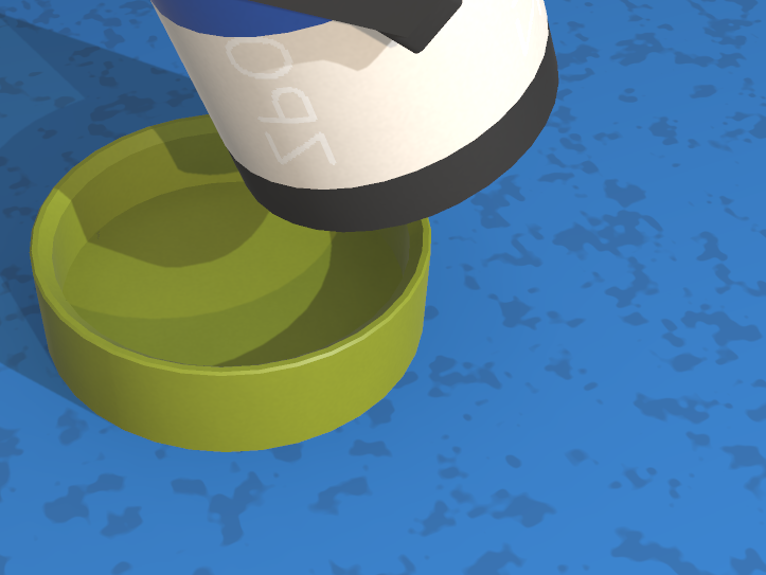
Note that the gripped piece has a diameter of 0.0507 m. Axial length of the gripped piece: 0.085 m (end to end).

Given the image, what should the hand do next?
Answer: Swing the gripped piece's upper end 19.1° to the right and 5.2° away from the viewer, pivoting on its bottom. Move the gripped piece 26 mm to the left and 8 mm toward the viewer. Then guide it straight in.
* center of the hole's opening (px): (230, 228)
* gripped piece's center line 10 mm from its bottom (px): (377, 68)
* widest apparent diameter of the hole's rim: 359 px
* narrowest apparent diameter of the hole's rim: 233 px
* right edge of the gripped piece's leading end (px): (546, 79)
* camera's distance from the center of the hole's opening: 20.1 cm
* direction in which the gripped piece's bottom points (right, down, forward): [0.35, 0.59, 0.73]
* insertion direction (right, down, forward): [0.02, 0.69, 0.73]
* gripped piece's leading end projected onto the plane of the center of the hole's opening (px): (389, 198)
